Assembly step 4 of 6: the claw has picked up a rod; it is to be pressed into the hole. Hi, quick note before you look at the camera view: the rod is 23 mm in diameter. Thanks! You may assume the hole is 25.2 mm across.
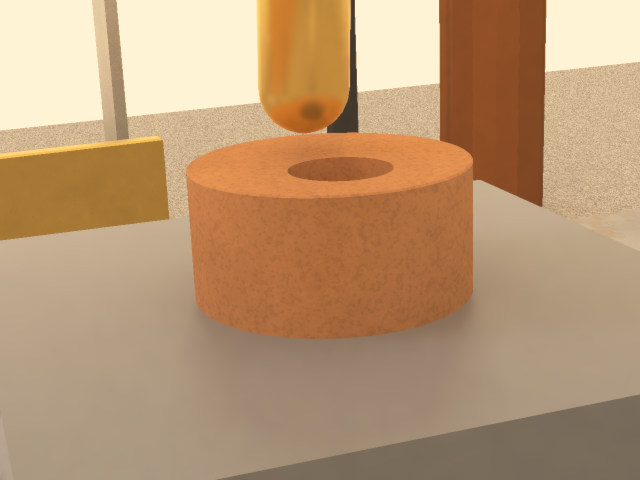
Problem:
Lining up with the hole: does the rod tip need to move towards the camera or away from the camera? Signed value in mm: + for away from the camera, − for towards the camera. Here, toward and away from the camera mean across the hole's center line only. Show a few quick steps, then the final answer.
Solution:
Tip at (304, 131), hole at (340, 168)
Gap along the axis ≈ 5.1 mm
Pushed straight in, it lands at (304, 151)
Its miss has a component of 19.0 px away from the camera
Scale that way ≈ 0.88 px/mm
Offset = 19.0 / 0.88 = 21.6 mm
So: -21.6

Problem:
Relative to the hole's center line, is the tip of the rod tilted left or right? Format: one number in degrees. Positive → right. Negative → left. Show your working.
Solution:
Tip at (304, 131)
20 mm back along its center line: (303, 52)
If it were straight, that would be at (300, 52)
The difference has a component of 3.1 px right
At about 4.03 px/mm, that's 3.1 / 4.03 = 0.8 mm
Its tail end leans asin(0.8 / 20) = 2° that way, so its tip points left
So: -2

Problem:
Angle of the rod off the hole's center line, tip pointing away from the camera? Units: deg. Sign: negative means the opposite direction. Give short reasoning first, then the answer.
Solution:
Tip at (304, 131)
20 mm back along its center line: (303, 52)
If it were straight, that would be at (300, 52)
The difference has a component of 0.2 px towards the camera
At about 0.5 px/mm, that's 0.2 / 0.5 = 0.4 mm
Its tail end leans asin(0.4 / 20) = 1° that way, so its tip points away from the camera
So: 1

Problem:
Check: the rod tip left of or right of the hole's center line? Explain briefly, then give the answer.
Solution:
Tip at (304, 131), hole at (340, 168)
Gap along the axis ≈ 5.1 mm
Pushed straight in, it lands at (304, 151)
Its miss has a component of 35.0 px left
Scale that way ≈ 4.07 px/mm
Offset = 35.0 / 4.07 = 8.6 mm
So: left
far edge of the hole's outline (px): (339, 157)
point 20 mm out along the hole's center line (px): (337, 84)
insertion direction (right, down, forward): [0.04, 0.96, 0.29]
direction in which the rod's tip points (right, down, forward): [0.00, 0.95, 0.31]
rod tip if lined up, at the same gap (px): (339, 147)
